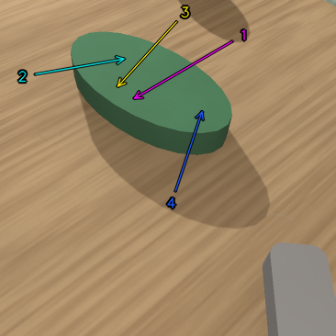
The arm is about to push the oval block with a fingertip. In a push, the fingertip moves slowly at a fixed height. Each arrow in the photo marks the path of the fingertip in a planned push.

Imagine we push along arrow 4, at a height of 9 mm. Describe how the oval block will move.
It slides, and turns counterclockwise by about 25° (seen from above).
